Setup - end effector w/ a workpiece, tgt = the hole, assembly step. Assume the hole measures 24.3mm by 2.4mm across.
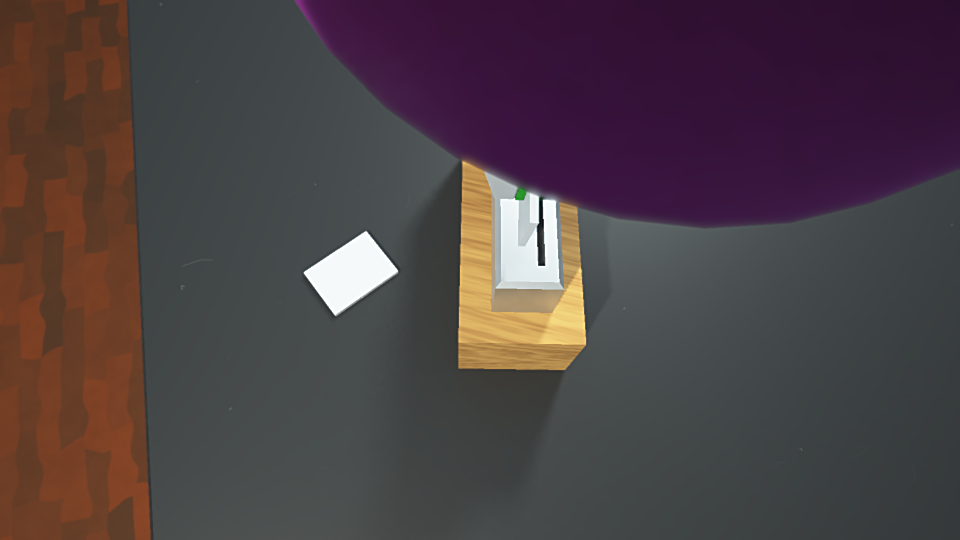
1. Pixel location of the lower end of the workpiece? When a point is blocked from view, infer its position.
(521, 206)
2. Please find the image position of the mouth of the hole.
(540, 230)
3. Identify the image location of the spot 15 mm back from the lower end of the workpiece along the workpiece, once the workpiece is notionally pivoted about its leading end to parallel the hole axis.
(527, 180)
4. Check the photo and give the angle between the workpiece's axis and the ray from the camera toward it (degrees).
15°
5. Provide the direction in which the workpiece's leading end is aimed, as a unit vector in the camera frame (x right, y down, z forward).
[-0.02, 0.13, 0.99]
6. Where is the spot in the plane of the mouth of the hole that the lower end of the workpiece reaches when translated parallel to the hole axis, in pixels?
(518, 224)
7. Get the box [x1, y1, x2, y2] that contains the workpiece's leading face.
[518, 168, 525, 246]
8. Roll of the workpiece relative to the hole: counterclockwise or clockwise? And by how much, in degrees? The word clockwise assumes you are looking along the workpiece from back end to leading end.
0°
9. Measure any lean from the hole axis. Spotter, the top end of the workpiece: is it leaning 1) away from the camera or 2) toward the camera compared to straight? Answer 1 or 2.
2
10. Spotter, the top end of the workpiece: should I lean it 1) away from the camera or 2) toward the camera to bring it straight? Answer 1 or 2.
1
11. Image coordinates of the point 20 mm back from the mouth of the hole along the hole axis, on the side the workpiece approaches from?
(550, 198)
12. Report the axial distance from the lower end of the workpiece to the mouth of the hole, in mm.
11.3 mm
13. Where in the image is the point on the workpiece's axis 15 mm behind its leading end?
(527, 193)
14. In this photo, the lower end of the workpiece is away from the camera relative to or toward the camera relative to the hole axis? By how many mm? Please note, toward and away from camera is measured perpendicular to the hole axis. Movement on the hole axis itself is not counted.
Away, 0.2 mm
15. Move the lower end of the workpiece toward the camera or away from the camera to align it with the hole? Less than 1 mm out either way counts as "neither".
neither
